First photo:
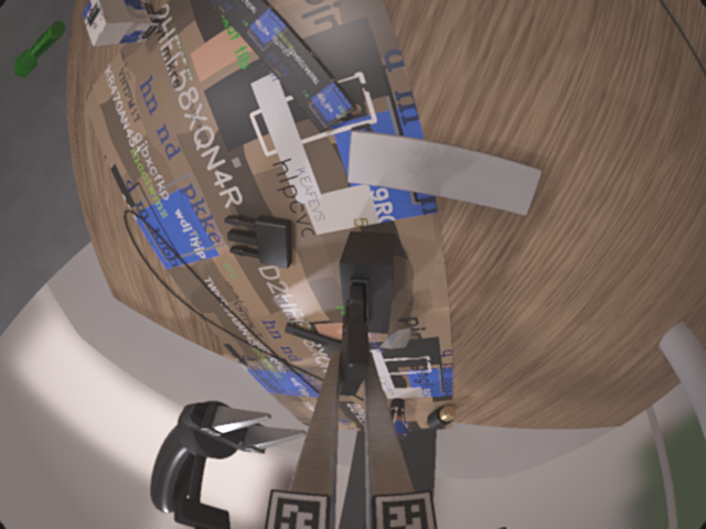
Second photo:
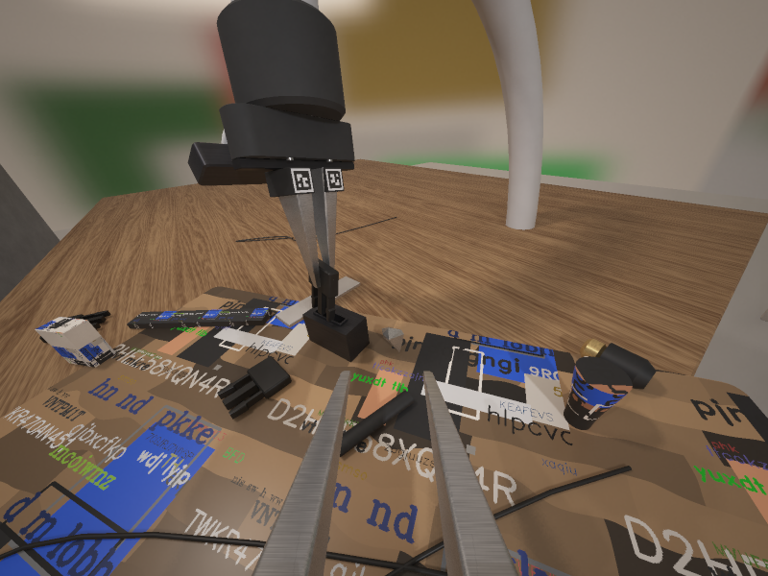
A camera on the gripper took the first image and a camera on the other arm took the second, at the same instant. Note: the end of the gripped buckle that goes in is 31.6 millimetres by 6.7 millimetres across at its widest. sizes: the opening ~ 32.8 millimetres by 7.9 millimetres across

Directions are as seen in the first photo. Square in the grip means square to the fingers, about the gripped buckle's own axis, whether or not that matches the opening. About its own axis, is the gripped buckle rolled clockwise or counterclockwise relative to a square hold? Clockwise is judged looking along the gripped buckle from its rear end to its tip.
clockwise

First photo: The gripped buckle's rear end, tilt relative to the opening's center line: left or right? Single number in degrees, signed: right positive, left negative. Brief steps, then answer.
Tip at [351, 303]
30 mm back along its center line: [352, 350]
If it were straight, that would be at [341, 346]
The difference has a component of 11.2 px right
At about 2.09 px/mm, that's 11.2 / 2.09 = 5.4 mm
Its rear end leans asin(5.4 / 30) = 10° that way, so its tip points left
Answer: 10

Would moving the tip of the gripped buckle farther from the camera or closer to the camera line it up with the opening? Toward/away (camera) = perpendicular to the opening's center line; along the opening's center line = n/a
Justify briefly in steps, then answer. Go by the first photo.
The first photo: tip at [351, 303], opening at [359, 304]
The second photo: tip at [322, 312], opening at [329, 314]
Let g be the gap along the axis, d the offset away from the first photo's camera, and s the offset to the right in the first photo
s ≈ -4.6 mm
In the first photo it looks 0.3 mm out along the axis: 0.72 g + 0.7 d + 0.01 s = 0.3
In the second photo it looks 3.4 mm out along the axis: 0.8 g - 0.54 d + 0.27 s = 3.4
Solving: g = 3.6 mm, d = -3.2 mm
Answer: farther

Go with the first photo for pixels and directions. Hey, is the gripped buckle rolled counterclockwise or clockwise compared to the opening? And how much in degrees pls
clockwise, 13°

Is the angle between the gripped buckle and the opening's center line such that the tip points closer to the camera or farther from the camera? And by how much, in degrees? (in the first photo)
closer, 4°

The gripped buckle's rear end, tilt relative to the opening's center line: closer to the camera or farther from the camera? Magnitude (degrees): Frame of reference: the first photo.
farther, 4°

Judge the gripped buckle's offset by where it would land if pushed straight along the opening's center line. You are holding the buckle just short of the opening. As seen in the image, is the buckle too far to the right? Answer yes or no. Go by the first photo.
No

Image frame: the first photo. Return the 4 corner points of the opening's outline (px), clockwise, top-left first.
[351, 282], [366, 283], [367, 323], [354, 322]

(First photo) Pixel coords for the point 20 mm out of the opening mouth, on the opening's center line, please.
[354, 331]

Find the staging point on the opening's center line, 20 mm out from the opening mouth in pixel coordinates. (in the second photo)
[325, 297]

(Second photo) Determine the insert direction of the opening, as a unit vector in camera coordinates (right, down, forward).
[0.06, 0.84, 0.54]

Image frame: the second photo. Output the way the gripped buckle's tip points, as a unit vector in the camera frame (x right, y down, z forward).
[-0.11, 0.88, 0.46]

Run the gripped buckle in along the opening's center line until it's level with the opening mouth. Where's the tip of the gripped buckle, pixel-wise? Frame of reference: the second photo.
[323, 315]

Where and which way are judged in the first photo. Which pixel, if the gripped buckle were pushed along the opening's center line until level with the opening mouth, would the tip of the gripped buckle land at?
[352, 298]
